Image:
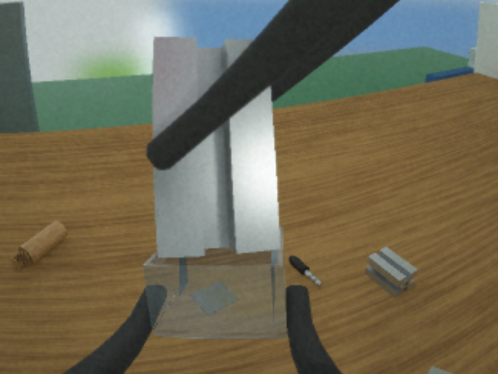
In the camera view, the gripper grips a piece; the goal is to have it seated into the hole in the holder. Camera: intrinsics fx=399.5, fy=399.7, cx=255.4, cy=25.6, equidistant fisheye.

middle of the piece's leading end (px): [211, 243]
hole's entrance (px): [220, 244]
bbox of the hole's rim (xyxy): [158, 229, 272, 261]
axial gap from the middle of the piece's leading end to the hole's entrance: 0.0044 m
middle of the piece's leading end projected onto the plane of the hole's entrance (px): [212, 257]

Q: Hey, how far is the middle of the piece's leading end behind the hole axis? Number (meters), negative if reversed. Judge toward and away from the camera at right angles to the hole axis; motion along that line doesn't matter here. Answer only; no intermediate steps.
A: -0.0111

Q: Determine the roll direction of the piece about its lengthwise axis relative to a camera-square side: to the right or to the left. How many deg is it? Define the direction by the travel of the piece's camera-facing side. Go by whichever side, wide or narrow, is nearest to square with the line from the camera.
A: right, 8°

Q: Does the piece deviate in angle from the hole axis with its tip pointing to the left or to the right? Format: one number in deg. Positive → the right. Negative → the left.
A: -1

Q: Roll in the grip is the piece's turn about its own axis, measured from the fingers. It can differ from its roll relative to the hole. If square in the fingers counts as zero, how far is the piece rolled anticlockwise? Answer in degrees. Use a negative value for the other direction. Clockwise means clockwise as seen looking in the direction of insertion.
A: +23

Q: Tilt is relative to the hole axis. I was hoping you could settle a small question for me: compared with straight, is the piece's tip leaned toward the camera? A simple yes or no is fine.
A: Yes

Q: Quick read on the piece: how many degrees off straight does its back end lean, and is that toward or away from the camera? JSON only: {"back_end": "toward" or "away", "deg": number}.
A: {"back_end": "away", "deg": 7}

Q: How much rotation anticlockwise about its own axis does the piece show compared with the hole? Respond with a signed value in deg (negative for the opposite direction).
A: +18
